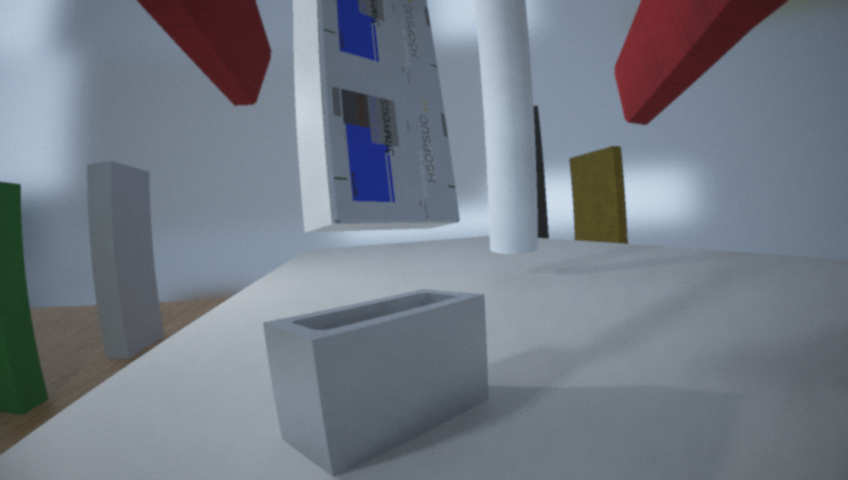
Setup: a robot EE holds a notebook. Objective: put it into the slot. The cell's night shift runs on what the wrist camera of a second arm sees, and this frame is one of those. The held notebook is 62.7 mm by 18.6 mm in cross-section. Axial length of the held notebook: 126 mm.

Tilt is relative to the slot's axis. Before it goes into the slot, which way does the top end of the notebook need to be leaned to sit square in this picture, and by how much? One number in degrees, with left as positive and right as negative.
-3°

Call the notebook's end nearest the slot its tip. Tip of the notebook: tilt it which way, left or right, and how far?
3° to the left

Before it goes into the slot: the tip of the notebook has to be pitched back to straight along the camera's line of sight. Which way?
Away from the lens

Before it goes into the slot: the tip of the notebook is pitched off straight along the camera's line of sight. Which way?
Toward the lens
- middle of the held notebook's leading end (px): (390, 226)
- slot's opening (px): (380, 308)
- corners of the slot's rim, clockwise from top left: (288, 321), (423, 292), (460, 296), (320, 331)
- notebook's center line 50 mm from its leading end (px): (375, 100)
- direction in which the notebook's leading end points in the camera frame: [0.13, 0.99, -0.07]
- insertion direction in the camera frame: [0.07, 1.00, 0.05]
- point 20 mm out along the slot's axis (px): (376, 255)
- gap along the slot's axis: 30.3 mm
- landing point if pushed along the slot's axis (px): (396, 307)
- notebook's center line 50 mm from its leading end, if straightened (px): (381, 94)
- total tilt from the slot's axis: 7 degrees
